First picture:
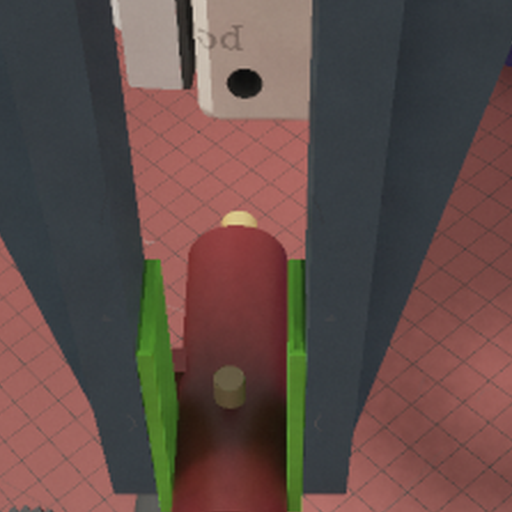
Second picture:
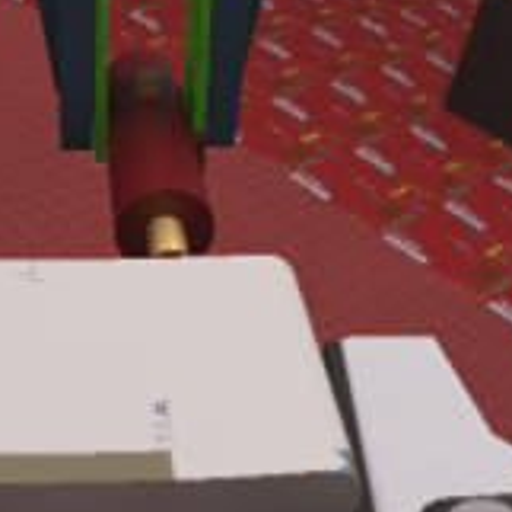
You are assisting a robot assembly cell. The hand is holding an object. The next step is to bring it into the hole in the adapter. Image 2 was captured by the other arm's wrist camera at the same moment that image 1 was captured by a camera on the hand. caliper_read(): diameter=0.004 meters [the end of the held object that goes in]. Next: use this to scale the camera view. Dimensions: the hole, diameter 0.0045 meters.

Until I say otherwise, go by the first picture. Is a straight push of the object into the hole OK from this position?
Yes. It's lined up and straight, so guide it straight in.
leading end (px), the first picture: [239, 223]
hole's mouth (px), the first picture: [244, 83]
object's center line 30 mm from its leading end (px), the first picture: [231, 445]
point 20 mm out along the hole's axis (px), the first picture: [241, 198]
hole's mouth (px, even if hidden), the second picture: [196, 430]
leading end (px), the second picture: [170, 263]
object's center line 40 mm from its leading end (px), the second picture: [139, 89]
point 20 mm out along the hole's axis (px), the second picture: [172, 288]
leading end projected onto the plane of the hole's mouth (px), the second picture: [198, 429]
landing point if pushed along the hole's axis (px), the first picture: [243, 83]
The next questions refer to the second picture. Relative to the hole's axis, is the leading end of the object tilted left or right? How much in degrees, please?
0°
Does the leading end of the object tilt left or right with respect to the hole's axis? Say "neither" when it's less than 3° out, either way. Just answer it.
neither
